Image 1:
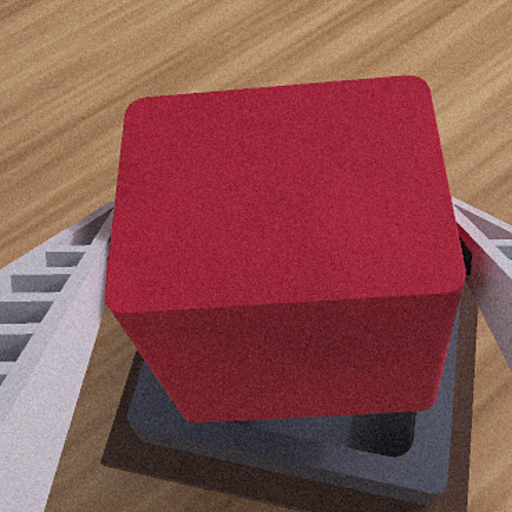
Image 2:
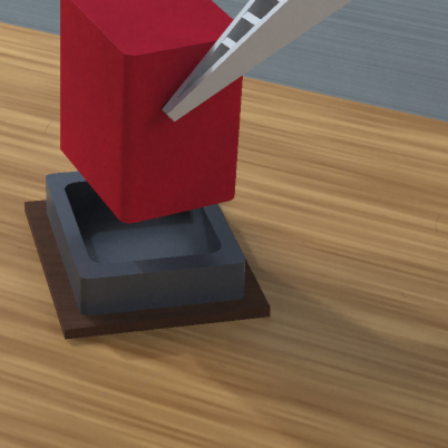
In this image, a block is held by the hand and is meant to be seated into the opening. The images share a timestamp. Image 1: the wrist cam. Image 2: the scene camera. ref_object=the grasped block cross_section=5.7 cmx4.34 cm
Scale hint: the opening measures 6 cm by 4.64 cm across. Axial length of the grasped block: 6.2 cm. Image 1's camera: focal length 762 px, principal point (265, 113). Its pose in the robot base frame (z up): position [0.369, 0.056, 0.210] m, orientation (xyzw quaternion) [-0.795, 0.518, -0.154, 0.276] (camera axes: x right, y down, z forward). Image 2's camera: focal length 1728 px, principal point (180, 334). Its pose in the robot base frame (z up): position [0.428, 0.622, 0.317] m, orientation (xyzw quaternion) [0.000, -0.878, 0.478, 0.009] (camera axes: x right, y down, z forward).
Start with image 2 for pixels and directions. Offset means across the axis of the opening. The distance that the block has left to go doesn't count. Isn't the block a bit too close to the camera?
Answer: No
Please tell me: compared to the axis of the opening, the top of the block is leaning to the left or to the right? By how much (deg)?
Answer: 1.4 deg right
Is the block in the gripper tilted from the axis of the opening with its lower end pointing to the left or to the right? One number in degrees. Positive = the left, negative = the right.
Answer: +1.4
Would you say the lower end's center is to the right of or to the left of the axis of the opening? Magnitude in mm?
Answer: 1.7 mm right
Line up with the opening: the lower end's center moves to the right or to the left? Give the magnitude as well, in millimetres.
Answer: 1.7 mm left
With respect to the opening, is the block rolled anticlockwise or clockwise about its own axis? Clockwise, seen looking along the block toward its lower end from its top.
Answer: anticlockwise
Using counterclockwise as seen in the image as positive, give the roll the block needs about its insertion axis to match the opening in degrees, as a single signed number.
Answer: -13.5
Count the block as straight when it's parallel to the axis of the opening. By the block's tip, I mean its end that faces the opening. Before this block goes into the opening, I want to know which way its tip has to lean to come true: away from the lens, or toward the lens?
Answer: Toward the lens
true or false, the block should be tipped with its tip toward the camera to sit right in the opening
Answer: true
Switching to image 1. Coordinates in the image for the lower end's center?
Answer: (302, 322)
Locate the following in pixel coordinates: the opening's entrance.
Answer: (302, 340)
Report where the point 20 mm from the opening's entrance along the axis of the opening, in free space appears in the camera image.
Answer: (302, 310)
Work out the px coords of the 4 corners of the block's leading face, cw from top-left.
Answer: (187, 247), (411, 231), (439, 410), (179, 424)
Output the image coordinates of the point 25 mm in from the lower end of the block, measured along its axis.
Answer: (294, 276)
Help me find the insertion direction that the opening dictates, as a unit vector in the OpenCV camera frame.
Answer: [0.04, 0.60, 0.80]
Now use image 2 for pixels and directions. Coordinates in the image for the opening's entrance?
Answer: (140, 216)
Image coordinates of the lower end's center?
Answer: (145, 171)
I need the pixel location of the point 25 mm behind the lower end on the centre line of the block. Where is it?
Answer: (147, 108)
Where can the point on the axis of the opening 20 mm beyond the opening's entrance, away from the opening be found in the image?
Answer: (141, 166)
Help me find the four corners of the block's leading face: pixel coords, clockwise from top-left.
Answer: (56, 145), (166, 123), (238, 199), (123, 225)
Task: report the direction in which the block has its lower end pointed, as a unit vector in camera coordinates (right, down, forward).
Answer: [-0.04, 0.81, 0.59]
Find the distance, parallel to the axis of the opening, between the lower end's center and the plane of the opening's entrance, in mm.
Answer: 17.4 mm
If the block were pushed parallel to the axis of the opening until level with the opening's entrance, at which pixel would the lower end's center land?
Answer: (145, 215)
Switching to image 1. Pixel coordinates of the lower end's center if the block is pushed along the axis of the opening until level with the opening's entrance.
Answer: (302, 347)
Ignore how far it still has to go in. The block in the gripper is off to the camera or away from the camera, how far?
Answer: To the camera, 1.8 mm.
